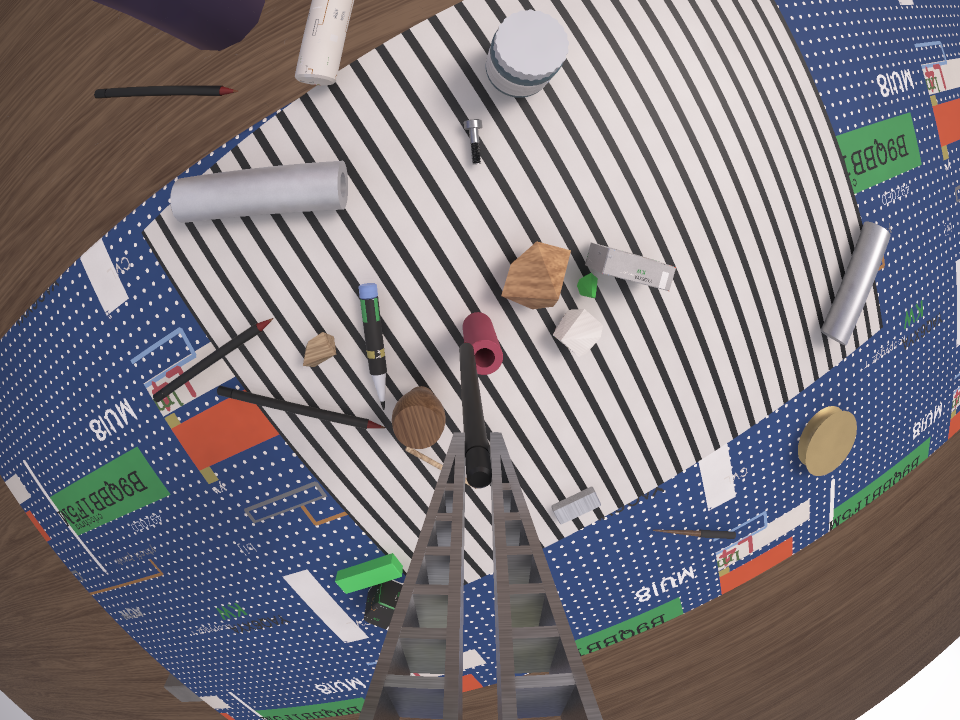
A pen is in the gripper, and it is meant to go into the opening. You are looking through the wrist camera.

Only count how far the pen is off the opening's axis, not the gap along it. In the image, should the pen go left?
No
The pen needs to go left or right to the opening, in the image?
Right
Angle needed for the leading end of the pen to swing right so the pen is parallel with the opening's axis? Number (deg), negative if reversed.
0
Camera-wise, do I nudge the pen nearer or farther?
farther
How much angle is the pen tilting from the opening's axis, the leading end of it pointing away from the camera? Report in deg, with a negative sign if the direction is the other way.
0
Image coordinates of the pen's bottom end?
x=465, y=342
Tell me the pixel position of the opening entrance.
x=484, y=357
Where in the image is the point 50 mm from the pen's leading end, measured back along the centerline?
x=469, y=375
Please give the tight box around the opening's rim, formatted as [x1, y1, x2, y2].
[474, 348, 494, 367]
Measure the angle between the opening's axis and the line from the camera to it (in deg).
19°
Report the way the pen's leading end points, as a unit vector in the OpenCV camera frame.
[-0.06, -0.33, 0.94]
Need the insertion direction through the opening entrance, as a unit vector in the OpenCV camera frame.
[-0.06, -0.33, 0.94]
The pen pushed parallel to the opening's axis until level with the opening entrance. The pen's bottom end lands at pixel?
x=465, y=341
